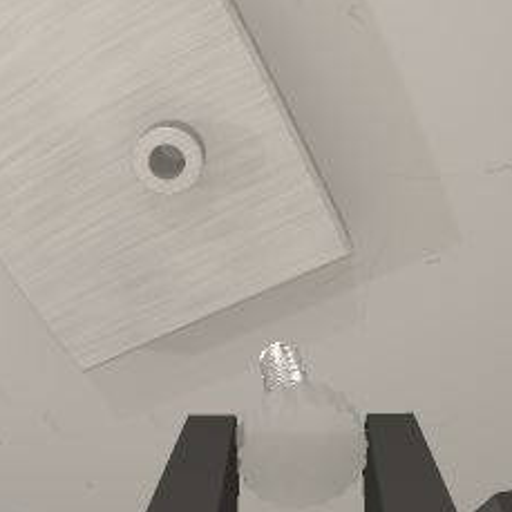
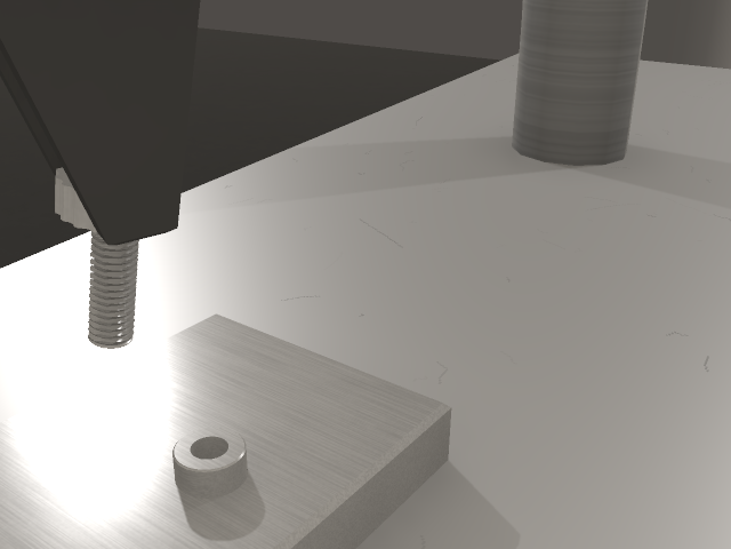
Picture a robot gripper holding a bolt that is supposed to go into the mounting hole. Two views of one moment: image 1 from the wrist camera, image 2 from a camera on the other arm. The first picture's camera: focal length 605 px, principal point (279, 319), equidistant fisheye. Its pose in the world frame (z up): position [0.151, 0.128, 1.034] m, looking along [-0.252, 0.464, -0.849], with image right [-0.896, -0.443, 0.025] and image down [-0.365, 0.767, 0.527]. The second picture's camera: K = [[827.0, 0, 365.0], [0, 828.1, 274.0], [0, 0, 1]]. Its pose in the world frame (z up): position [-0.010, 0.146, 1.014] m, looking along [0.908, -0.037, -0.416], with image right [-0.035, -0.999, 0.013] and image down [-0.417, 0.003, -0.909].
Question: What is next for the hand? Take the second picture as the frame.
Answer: Tilt the bolt's tail end 8.6 deg left and 3.2 deg farther from the camera, pivoting on its tip. Shift the bolt 17 mm right and 31 mm farther from the camera. Then slide it straight in.
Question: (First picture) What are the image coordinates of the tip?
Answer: (280, 360)
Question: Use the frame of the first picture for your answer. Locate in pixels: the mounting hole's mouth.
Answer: (166, 162)
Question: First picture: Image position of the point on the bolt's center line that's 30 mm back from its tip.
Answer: (304, 458)
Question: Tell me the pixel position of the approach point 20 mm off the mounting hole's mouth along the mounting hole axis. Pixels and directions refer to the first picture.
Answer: (152, 189)
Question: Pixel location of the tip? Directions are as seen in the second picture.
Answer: (110, 337)
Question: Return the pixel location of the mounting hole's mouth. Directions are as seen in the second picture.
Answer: (209, 447)
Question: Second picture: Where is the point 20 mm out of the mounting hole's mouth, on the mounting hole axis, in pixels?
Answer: (203, 376)
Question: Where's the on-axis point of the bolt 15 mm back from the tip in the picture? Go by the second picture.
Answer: (114, 262)
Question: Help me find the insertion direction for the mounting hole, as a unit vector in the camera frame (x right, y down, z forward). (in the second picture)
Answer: [-0.01, 0.91, 0.42]
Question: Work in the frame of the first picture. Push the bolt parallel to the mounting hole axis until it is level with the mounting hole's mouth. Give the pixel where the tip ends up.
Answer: (275, 248)
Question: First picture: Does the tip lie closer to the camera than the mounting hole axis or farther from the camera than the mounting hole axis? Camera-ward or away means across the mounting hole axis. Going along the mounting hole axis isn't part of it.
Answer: Farther
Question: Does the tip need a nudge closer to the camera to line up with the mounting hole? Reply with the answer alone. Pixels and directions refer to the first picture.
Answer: Yes
